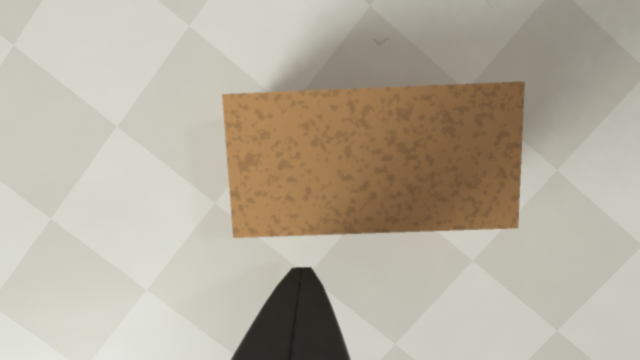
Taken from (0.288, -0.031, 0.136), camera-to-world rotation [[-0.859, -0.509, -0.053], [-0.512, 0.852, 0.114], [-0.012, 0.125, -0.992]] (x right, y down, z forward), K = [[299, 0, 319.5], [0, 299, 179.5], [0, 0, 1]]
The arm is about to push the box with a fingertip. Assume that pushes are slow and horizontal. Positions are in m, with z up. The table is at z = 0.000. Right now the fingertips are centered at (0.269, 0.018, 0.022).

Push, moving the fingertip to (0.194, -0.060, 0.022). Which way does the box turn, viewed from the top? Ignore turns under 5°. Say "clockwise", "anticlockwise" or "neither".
neither

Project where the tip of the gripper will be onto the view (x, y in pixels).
(572, 201)

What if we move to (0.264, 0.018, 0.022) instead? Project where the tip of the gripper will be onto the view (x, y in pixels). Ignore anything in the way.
(312, 278)

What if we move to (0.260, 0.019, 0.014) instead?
(320, 276)

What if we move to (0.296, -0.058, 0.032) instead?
(346, 58)

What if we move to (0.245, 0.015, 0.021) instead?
(356, 294)

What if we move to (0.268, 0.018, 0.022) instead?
(304, 273)
